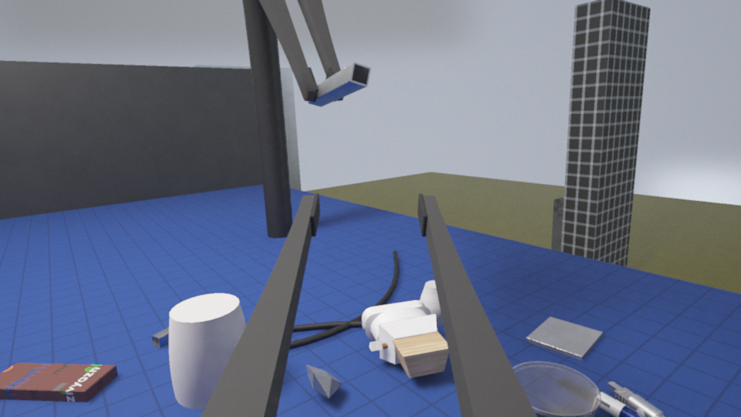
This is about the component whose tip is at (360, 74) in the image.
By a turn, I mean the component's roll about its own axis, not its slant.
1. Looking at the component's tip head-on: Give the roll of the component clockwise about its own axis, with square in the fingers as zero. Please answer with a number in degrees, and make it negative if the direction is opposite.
16
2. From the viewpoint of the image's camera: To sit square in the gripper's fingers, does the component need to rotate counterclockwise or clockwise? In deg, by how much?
16° counterclockwise
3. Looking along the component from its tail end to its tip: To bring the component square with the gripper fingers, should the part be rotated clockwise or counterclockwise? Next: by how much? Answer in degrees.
16° clockwise
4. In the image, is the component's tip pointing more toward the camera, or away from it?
toward
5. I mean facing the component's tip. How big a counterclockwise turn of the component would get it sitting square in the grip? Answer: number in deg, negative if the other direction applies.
16
